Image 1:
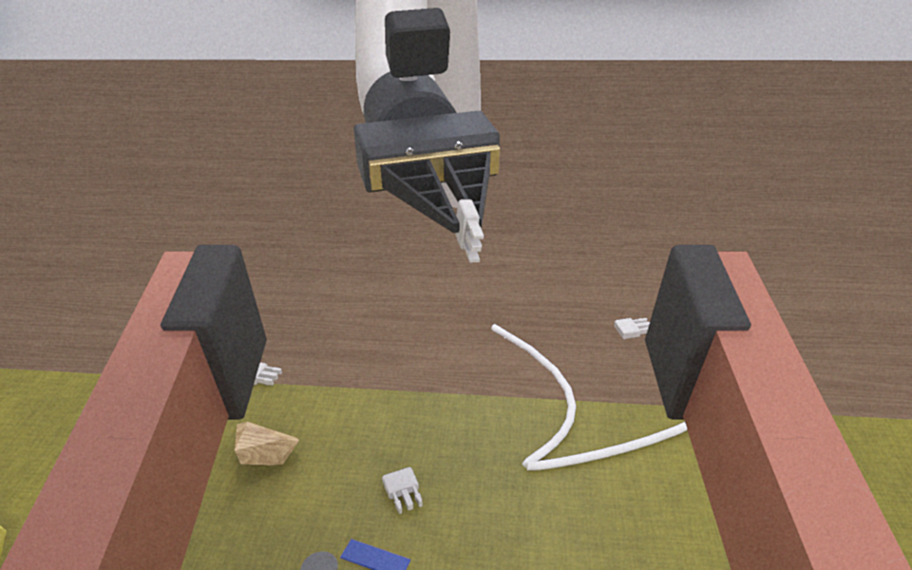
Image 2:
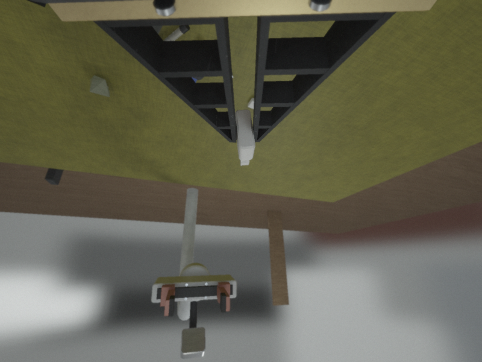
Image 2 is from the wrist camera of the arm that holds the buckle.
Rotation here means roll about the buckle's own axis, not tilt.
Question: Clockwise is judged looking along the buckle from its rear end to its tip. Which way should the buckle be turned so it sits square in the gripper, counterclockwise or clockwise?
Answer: Clockwise

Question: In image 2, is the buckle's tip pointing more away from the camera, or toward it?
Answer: Away
